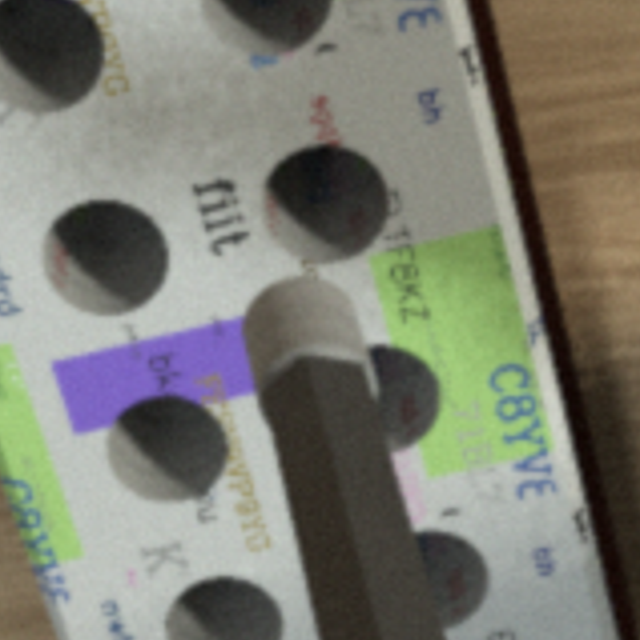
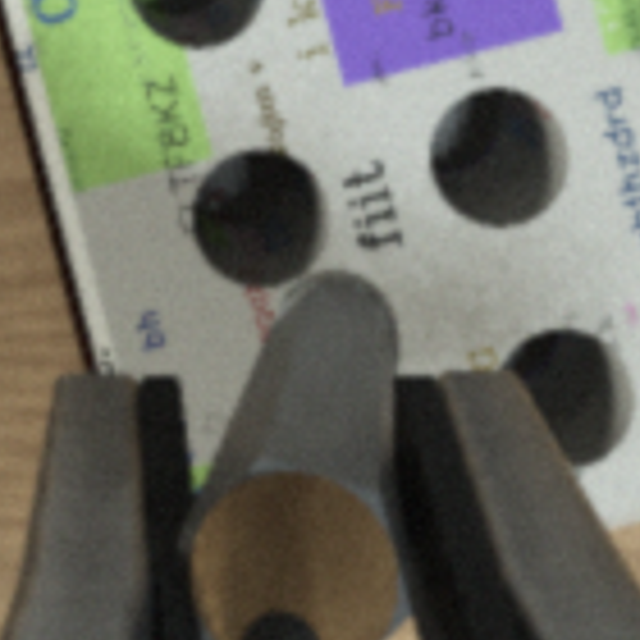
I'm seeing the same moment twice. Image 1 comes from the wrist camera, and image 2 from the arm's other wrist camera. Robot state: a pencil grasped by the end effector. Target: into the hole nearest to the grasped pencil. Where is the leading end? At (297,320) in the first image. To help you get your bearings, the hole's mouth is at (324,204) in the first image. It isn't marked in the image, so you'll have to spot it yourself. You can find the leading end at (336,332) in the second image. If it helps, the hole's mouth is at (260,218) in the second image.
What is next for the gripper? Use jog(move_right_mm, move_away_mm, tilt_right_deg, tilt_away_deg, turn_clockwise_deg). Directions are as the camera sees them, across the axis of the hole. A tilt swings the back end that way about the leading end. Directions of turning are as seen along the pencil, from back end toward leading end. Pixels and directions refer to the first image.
jog(3.0, 3.7, -7, -6, 0)
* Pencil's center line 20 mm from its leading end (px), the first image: (331,447)
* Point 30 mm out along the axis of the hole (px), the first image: (331,332)
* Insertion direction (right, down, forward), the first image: [0.02, -0.45, 0.89]
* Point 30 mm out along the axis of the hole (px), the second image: (291,276)
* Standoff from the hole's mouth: 34.9 mm
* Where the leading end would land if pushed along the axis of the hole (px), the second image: (294,256)
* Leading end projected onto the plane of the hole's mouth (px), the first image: (293,172)
